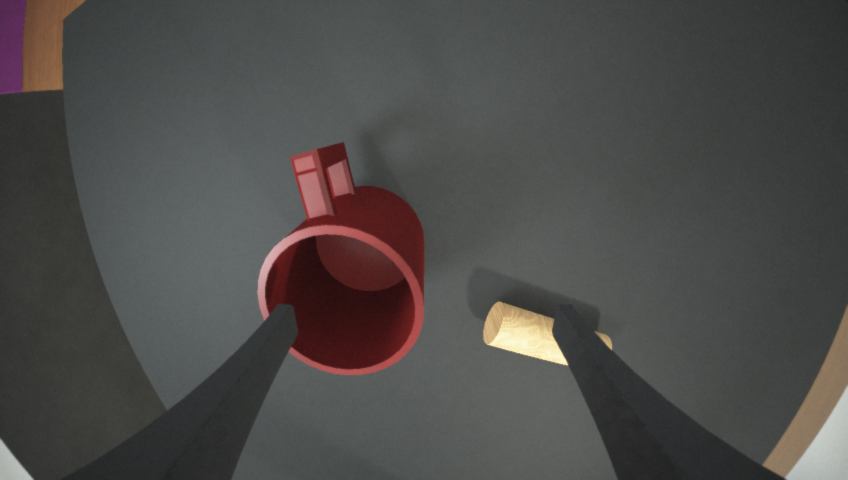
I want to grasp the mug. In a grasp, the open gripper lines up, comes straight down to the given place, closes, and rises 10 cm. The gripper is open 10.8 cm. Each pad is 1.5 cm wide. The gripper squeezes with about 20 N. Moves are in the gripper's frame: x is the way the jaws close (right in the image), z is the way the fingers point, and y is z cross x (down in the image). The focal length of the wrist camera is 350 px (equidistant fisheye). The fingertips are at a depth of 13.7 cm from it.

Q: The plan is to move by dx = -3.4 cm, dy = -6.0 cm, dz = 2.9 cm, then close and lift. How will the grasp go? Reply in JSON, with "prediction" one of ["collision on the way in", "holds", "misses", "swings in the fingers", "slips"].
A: {"prediction": "holds"}

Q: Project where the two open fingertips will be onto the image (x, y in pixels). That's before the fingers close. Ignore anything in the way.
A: (236, 168) and (473, 161)

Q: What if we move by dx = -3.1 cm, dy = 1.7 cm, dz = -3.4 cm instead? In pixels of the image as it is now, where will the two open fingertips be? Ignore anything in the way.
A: (208, 391) and (490, 411)

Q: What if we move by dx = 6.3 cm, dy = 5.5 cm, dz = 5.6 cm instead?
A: (440, 349) and (600, 340)

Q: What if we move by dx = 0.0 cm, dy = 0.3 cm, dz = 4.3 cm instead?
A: (322, 279) and (527, 280)

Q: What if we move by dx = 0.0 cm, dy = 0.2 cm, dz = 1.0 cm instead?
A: (303, 310) and (546, 311)
